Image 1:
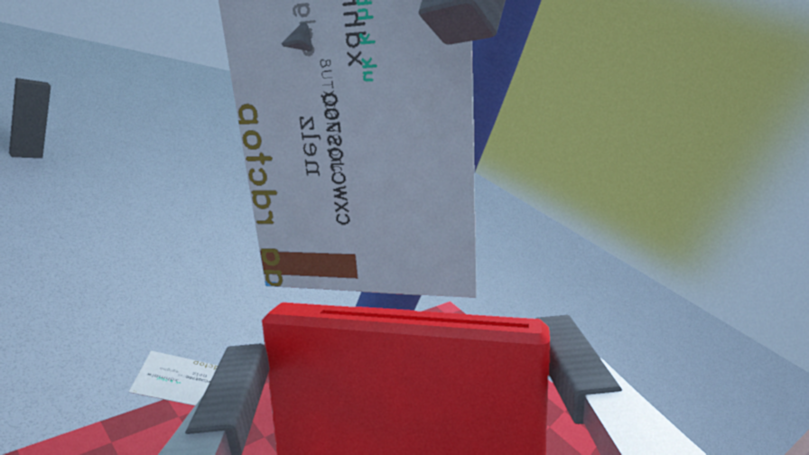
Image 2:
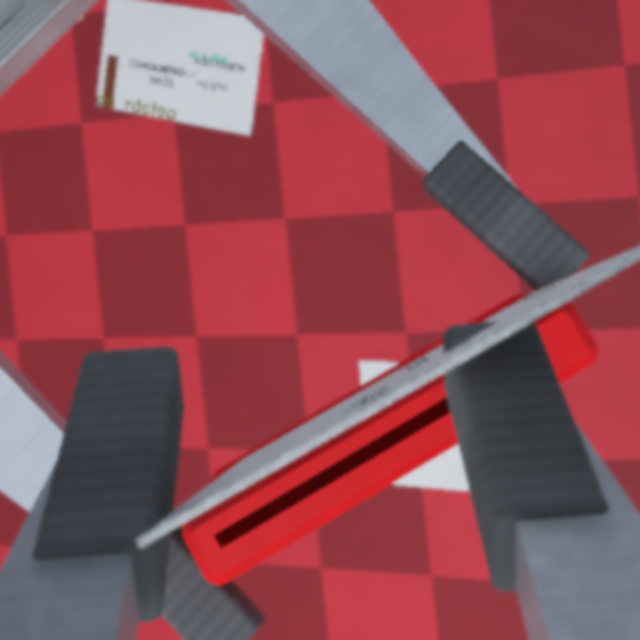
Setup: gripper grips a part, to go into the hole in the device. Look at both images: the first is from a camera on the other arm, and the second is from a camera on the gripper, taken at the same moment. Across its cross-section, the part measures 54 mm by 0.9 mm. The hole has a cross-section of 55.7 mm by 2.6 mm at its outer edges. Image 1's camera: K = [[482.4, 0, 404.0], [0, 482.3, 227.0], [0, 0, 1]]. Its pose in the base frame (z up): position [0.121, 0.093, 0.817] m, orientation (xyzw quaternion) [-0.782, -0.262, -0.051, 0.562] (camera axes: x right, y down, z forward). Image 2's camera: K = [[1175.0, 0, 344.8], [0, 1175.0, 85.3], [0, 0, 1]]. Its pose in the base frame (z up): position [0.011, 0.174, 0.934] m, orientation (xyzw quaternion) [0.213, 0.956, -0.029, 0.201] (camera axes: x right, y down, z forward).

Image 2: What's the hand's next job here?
Tilt the part's rear end 4 degrees down in the image, pivoting on its tip. Shift the part 5 mm left and 14 mm down in the image. Then push it straight in.
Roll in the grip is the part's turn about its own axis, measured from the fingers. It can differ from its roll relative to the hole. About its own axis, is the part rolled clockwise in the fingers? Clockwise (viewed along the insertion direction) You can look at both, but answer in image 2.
no
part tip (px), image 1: (365, 291)
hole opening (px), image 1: (419, 318)
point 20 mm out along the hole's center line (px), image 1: (416, 244)
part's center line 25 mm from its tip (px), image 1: (355, 191)
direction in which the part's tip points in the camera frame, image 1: [0.06, 0.95, 0.30]
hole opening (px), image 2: (361, 456)
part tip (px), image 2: (392, 376)
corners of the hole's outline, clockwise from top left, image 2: (213, 535), (499, 365), (507, 378), (220, 549)
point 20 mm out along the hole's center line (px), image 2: (364, 476)
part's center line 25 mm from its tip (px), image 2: (394, 379)
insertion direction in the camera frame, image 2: [-0.01, 0.16, 0.99]
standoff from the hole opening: 11 mm
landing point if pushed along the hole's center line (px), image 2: (389, 371)
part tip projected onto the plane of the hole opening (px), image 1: (367, 331)
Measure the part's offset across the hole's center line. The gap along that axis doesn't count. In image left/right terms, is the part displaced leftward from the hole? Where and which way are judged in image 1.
Yes
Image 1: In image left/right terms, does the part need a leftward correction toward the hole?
No
